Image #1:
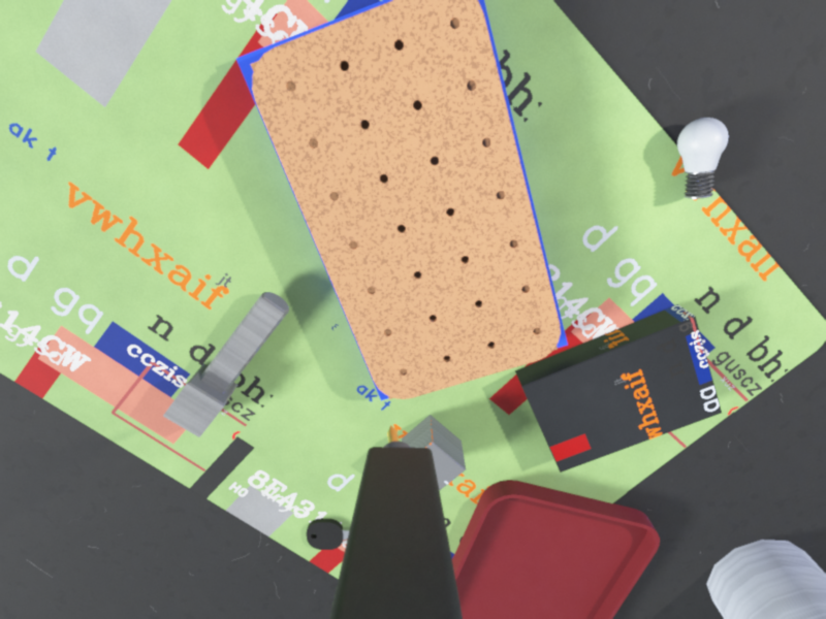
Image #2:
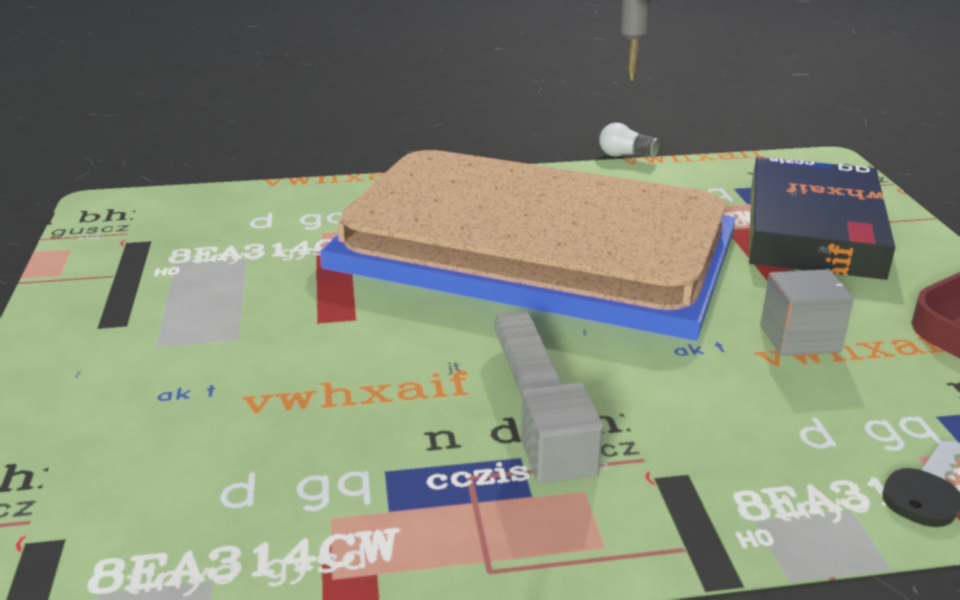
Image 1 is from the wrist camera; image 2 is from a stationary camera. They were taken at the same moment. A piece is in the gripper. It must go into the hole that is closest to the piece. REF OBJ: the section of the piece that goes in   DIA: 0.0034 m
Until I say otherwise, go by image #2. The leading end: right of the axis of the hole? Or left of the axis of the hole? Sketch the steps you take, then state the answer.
Leading end at [632, 80], hole at [612, 253]
Gap along the axis ≈ 75.5 mm
Pushed straight in, it lands at [617, 250]
Its miss has a component of 5.0 px right
Scale that way ≈ 2.33 px/mm
Offset = 5.0 / 2.33 = 2.1 mm
Final answer: right
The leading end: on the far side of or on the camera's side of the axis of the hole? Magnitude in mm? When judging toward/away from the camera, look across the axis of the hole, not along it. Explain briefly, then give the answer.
Image #2: leading end at [632, 80], hole at [612, 253]
Image #1: leading end at [391, 425], hole at [387, 332]
Let g be the gap along the axis, d the offset away from image #2's camera, and s the offset to the right in image #2
s ≈ 2.1 mm
In image #2 it looks 68.2 mm out along the axis: 0.88 g + 0.47 d = 68.2
In image #1 it looks 3.9 mm across the axis (right is positive): 0.81 d + 0.59 s = 3.9
Solving: g = 75.7 mm, d = 3.3 mm
Final answer: 3.3 mm to the far side
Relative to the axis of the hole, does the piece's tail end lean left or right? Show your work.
Leading end at [632, 80]
20 mm back along its center line: [634, 28]
If it were straight, that would be at [636, 30]
The difference has a component of 1.7 px left
At about 2.62 px/mm, that's 1.7 / 2.62 = 0.6 mm
Its tail end leans asin(0.6 / 20) = 2° that way, so its leading end points right
Final answer: left
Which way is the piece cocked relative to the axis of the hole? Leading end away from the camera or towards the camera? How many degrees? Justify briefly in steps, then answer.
If it were straight, the piece would be seen about 72° from end-on
It's seen about 80° from end-on
Its tail end leans 80 - 72 = 8° away from the camera, so its leading end points towards the camera
Final answer: 8 deg towards
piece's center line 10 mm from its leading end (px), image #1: [393, 441]
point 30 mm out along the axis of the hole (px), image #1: [385, 361]
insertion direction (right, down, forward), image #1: [-0.01, -0.37, 0.93]
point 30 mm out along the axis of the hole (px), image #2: [617, 189]
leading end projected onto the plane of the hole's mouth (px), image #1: [395, 332]
